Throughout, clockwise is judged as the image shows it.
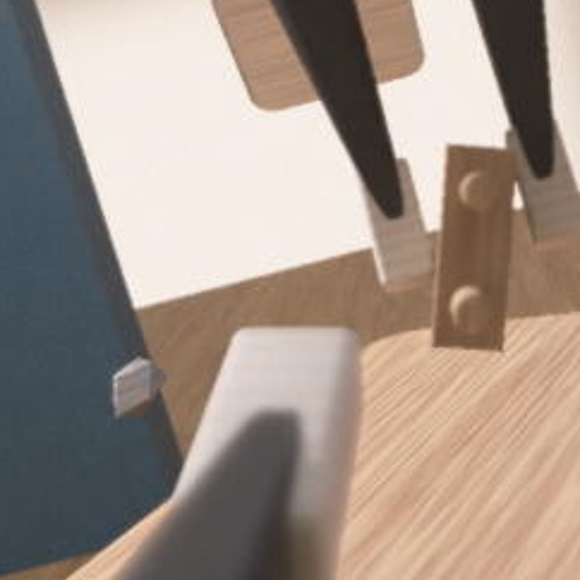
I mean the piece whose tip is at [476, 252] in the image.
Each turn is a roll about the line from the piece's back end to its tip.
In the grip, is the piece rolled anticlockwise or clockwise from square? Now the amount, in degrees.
19.3 degrees clockwise
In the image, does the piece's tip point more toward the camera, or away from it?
Toward
